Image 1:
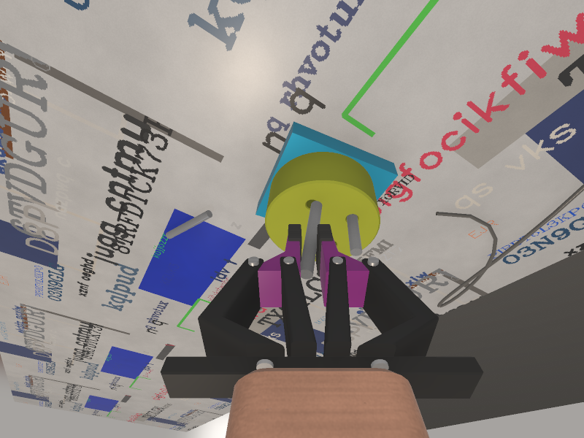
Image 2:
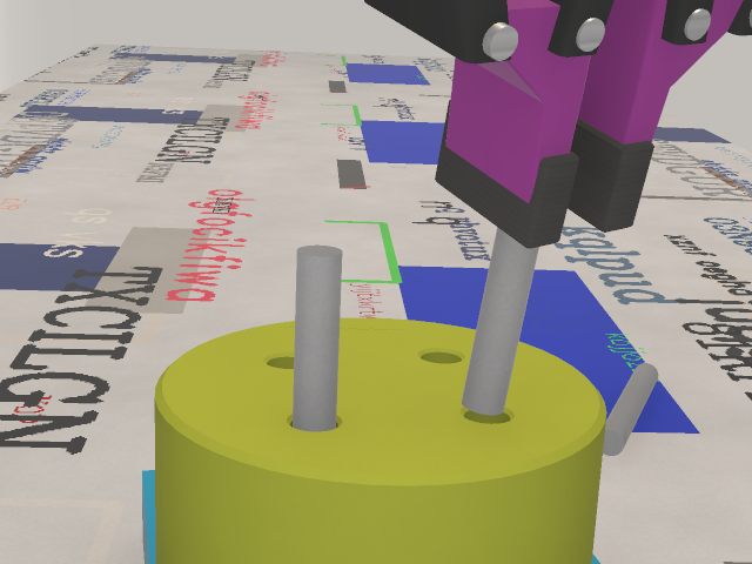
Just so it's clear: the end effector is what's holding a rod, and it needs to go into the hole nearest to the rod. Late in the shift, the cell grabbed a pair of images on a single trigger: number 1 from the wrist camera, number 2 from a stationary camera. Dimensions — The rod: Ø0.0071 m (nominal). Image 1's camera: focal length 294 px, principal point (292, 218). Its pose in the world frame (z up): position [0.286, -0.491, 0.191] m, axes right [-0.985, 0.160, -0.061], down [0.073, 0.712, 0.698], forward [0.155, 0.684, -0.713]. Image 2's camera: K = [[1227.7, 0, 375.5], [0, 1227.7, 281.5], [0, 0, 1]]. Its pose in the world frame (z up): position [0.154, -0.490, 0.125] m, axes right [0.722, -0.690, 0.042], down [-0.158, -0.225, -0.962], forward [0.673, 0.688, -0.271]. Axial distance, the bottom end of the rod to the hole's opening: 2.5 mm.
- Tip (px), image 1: (316, 205)
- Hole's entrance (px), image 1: (312, 204)
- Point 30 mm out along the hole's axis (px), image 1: (311, 239)
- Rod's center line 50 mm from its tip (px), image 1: (307, 264)
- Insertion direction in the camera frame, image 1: [0.06, -0.70, 0.71]
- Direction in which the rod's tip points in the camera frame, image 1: [0.16, -0.63, 0.76]
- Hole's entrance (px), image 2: (487, 413)
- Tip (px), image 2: (482, 406)
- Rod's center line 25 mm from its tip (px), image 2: (512, 262)
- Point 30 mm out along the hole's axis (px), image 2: (499, 240)
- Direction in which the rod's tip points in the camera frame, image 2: [-0.17, 0.94, 0.28]
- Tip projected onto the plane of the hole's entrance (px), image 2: (481, 420)
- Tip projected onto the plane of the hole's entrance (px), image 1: (316, 202)

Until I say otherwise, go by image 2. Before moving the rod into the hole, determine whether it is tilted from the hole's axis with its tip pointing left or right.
Left

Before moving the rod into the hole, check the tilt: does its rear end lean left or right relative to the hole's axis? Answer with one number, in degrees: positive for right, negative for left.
7

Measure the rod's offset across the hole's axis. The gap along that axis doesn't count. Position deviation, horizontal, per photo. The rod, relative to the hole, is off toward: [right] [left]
Left

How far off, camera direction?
3.2 mm too close to the camera.

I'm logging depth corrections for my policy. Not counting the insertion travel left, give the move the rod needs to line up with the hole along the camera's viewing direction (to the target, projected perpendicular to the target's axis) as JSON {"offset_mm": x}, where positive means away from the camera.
{"offset_mm": 3.2}

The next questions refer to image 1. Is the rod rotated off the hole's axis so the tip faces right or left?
Right

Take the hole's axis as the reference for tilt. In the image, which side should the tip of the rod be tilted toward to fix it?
Left

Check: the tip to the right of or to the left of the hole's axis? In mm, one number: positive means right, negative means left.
2.9

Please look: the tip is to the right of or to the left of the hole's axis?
Right
